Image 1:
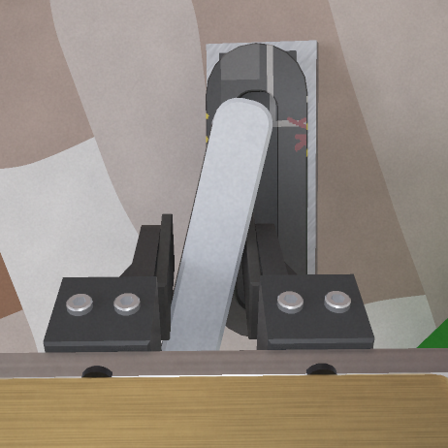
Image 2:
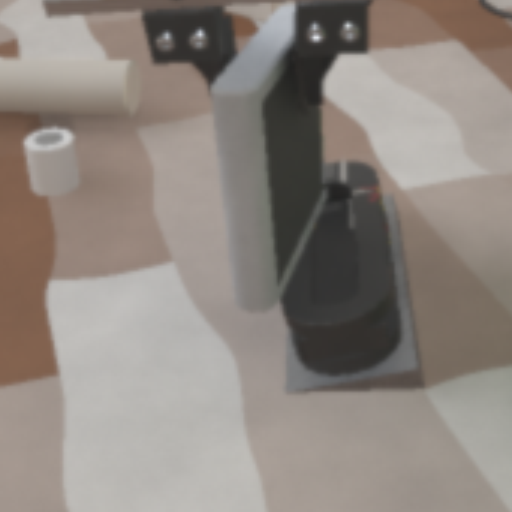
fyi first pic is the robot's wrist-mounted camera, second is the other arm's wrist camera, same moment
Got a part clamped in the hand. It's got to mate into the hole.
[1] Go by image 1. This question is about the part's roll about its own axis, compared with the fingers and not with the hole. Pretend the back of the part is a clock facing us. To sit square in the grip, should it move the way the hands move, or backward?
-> It should move backward, 14°.
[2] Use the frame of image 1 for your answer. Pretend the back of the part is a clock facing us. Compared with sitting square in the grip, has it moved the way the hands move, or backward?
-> It has moved the way the hands move, 14°.
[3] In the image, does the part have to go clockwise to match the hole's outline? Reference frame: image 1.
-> No.
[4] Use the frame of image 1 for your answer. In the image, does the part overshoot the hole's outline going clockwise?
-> Yes.
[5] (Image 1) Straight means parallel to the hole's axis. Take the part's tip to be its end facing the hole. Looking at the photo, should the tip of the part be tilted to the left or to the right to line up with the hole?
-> To the right.
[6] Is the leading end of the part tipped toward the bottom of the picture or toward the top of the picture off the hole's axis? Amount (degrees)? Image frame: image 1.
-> 0 degrees
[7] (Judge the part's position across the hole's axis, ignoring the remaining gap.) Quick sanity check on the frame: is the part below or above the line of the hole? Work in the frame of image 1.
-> Below
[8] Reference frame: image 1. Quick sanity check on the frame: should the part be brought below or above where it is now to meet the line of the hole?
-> Above
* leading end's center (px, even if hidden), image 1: [209, 217]
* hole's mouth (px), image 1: [255, 203]
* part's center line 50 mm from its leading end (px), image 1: [211, 248]
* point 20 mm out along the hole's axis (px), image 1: [249, 212]
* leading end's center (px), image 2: [284, 247]
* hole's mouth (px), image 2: [332, 236]
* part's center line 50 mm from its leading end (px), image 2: [271, 87]
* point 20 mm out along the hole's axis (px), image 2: [317, 178]
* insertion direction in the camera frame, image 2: [0.20, 0.88, 0.43]
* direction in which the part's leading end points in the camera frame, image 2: [0.04, 0.90, 0.43]
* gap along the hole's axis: 2.2 mm
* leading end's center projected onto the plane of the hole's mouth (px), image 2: [286, 253]
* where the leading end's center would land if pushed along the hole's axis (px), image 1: [211, 216]
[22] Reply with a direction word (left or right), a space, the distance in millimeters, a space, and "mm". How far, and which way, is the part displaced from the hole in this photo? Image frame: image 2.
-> left 14.3 mm
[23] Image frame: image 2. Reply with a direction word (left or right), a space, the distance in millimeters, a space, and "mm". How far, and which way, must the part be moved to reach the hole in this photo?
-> right 14.3 mm
